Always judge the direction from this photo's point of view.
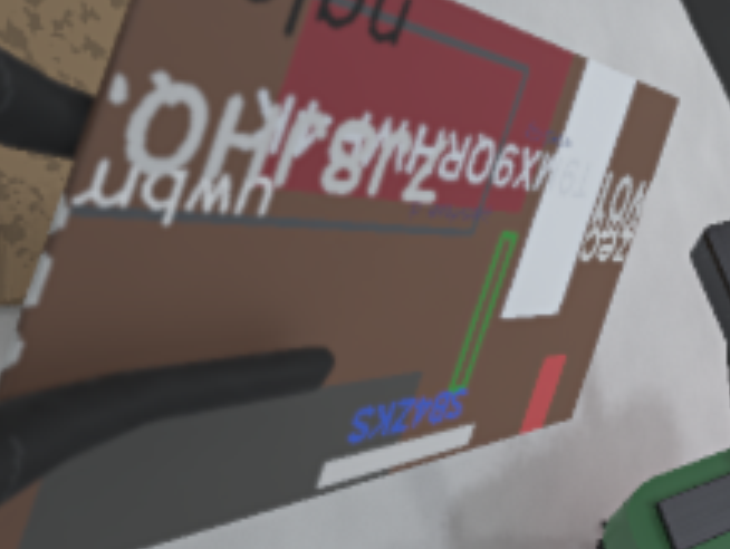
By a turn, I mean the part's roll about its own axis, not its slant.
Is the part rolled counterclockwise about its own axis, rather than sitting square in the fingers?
No
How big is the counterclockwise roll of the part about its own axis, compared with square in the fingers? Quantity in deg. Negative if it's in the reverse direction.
-20
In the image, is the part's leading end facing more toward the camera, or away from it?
Away
